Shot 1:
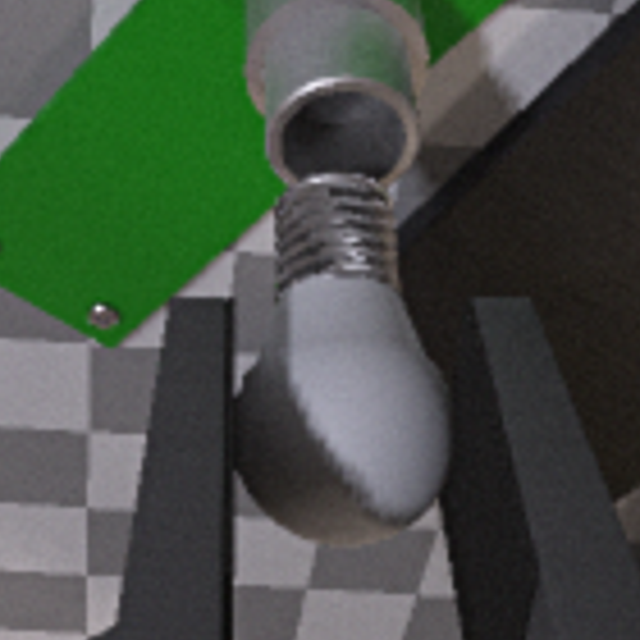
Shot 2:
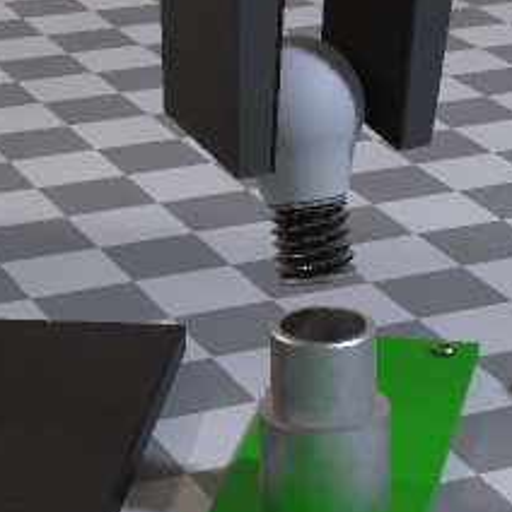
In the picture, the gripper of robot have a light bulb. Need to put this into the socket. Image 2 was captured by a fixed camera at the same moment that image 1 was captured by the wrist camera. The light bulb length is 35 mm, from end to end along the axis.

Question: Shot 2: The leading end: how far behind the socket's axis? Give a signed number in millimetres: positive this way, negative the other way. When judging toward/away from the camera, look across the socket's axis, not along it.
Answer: 3.2

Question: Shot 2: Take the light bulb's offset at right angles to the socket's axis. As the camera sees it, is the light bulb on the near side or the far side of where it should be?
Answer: the far side

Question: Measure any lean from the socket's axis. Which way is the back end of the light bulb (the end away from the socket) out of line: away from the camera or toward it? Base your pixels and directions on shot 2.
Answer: Away from the camera

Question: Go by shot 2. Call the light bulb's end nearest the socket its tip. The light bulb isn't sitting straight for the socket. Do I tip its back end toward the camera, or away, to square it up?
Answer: Toward

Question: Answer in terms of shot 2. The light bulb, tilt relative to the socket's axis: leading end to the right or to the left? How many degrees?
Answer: 7.2 deg right

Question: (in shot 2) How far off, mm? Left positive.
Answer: 0.7 mm

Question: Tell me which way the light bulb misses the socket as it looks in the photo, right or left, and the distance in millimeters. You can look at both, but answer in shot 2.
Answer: Left, 0.7 millimeters
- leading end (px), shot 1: (333, 205)
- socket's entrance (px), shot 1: (342, 143)
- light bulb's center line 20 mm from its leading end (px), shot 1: (340, 384)
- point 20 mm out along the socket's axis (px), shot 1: (354, 280)
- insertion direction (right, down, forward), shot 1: [0.04, -0.73, 0.68]
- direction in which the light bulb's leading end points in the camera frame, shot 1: [0.03, -0.88, 0.47]
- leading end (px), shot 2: (317, 279)
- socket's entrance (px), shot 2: (323, 324)
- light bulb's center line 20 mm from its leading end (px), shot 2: (298, 141)
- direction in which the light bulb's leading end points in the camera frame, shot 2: [0.12, 0.97, 0.23]
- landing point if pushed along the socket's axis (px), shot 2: (318, 316)
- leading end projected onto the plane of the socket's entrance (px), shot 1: (330, 169)
